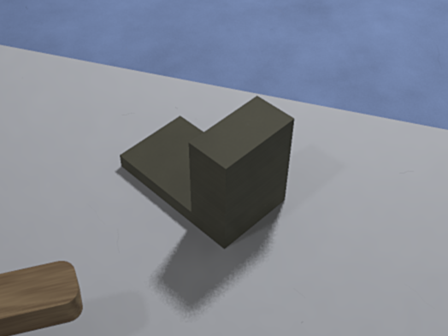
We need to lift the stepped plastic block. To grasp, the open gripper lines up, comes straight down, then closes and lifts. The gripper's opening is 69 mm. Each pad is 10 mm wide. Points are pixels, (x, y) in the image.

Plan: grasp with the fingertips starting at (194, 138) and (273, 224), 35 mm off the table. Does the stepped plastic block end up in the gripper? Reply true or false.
true
